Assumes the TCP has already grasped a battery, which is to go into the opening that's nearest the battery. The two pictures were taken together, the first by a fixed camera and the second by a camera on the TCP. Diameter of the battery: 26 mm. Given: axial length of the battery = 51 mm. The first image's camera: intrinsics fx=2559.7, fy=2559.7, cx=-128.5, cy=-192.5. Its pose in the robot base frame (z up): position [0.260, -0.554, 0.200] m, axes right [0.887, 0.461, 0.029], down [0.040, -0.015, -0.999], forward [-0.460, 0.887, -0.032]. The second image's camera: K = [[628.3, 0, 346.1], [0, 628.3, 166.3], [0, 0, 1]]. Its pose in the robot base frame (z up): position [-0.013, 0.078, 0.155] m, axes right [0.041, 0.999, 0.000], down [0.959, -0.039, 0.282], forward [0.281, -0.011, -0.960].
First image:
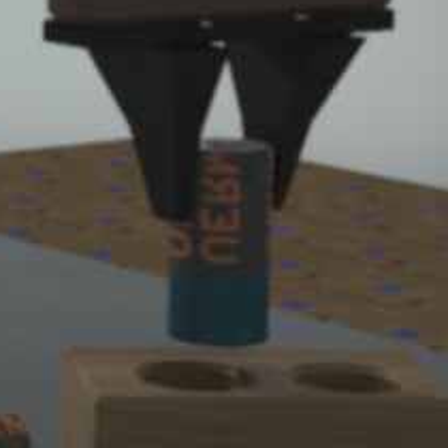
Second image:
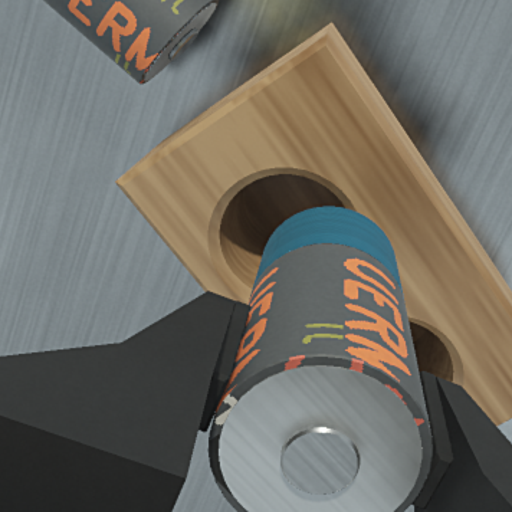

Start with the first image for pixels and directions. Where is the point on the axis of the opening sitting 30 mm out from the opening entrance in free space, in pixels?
[199, 259]

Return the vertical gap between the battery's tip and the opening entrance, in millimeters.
9

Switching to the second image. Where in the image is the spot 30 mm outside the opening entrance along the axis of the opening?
[268, 317]

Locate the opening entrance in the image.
[285, 242]

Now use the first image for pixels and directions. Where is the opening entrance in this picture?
[195, 375]

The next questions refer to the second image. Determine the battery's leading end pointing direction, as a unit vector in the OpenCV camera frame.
[-0.01, -0.27, 0.96]

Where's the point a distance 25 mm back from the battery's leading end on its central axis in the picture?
[325, 339]

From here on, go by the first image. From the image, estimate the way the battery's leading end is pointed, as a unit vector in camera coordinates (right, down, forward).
[-0.02, 1.00, 0.02]

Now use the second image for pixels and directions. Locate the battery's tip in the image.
[329, 269]

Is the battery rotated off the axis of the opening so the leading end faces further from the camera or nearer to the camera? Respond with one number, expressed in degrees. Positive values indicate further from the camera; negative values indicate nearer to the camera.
1

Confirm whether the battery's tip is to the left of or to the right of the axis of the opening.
right

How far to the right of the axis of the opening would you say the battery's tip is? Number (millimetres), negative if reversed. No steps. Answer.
9

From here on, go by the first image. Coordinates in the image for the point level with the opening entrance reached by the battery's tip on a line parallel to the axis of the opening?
[216, 369]

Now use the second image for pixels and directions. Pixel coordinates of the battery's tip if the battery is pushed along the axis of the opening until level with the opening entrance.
[330, 251]

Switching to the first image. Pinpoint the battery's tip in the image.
[217, 336]
